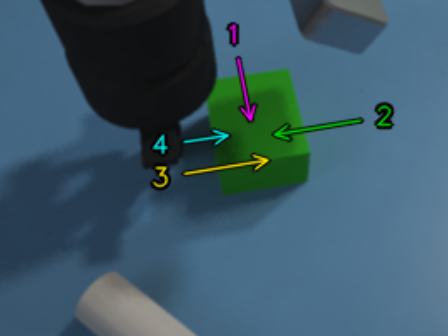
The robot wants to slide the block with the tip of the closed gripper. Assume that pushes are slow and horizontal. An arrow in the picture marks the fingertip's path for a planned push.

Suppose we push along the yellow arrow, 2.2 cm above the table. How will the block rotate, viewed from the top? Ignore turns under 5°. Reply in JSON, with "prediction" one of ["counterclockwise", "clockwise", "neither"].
{"prediction": "counterclockwise"}
